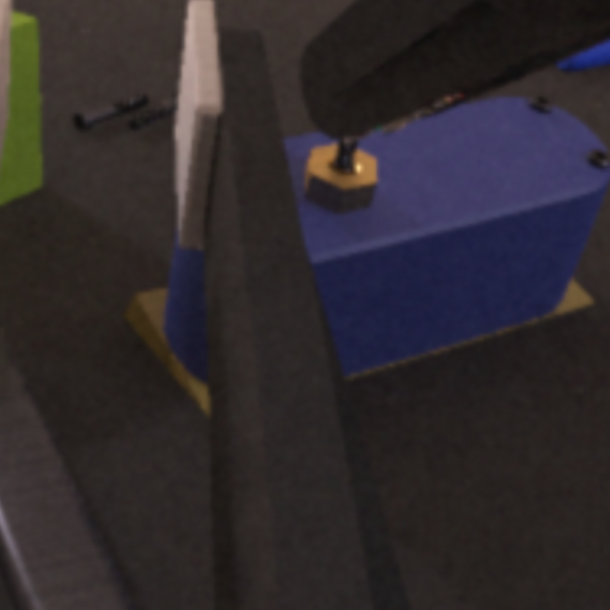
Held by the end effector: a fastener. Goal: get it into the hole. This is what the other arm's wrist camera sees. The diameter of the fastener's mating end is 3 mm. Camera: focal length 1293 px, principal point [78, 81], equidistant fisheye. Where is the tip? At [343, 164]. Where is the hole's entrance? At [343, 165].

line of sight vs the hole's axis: 55°
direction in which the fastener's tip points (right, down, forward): [-0.07, 0.83, 0.56]
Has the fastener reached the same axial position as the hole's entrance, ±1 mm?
yes
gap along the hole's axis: 0.2 mm
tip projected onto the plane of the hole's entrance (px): [342, 165]
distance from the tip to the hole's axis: 0.2 mm
